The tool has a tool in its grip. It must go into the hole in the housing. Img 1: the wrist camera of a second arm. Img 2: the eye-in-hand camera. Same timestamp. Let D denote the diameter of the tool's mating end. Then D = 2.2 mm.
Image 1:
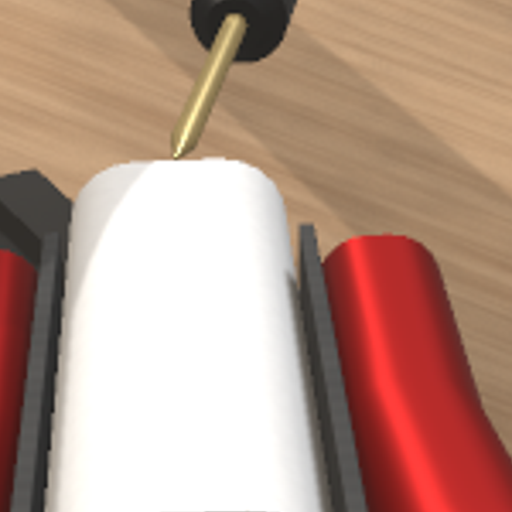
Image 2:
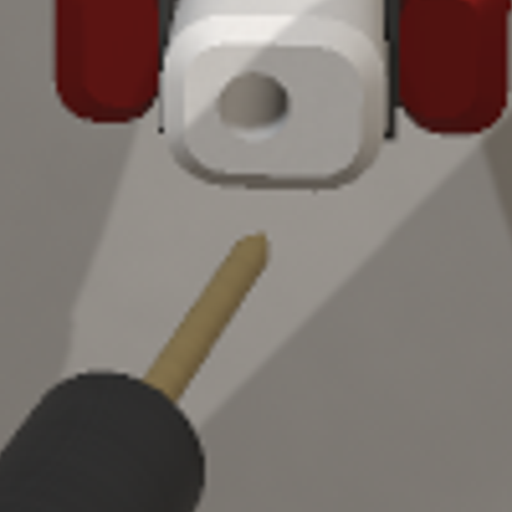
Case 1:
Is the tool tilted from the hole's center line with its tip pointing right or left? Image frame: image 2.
right
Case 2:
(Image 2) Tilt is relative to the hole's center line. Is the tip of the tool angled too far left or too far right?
Too far right
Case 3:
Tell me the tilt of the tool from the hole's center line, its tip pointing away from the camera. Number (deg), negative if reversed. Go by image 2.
-1
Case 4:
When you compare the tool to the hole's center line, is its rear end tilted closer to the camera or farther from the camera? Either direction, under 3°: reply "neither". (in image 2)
neither
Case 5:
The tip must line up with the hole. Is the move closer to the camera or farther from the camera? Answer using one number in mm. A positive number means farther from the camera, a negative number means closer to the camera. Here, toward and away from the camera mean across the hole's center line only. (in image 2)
-2
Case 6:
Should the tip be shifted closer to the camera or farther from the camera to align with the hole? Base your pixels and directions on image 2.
closer
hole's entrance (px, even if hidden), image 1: (196, 228)
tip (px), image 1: (175, 158)
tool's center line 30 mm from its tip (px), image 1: (235, 24)
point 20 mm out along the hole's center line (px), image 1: (190, 112)
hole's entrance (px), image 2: (253, 106)
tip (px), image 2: (264, 234)
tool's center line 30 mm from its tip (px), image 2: (125, 442)
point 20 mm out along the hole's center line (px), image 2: (241, 214)
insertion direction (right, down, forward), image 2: [0.18, -0.23, 0.96]
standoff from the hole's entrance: 17 mm
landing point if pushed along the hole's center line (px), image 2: (272, 142)
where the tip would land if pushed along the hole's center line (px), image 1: (178, 261)
